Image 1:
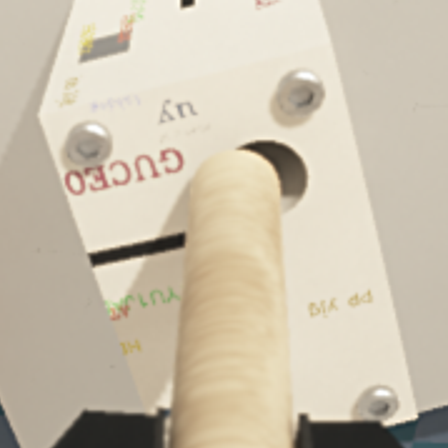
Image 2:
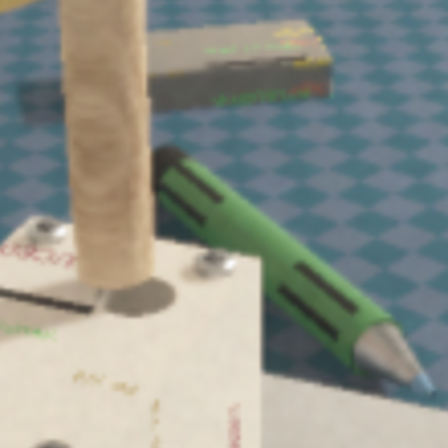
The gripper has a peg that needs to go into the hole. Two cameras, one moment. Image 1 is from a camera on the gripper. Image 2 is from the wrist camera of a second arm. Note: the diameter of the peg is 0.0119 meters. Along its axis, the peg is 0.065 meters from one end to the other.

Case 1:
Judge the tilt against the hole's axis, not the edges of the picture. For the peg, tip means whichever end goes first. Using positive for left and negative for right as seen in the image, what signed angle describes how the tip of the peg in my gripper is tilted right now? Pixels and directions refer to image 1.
-2°

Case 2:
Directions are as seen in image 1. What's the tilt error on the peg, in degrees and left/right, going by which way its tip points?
2° right

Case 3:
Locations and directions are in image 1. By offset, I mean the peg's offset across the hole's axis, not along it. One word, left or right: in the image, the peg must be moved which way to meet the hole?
right

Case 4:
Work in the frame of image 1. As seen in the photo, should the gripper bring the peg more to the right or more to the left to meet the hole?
It should bring it more to the right.
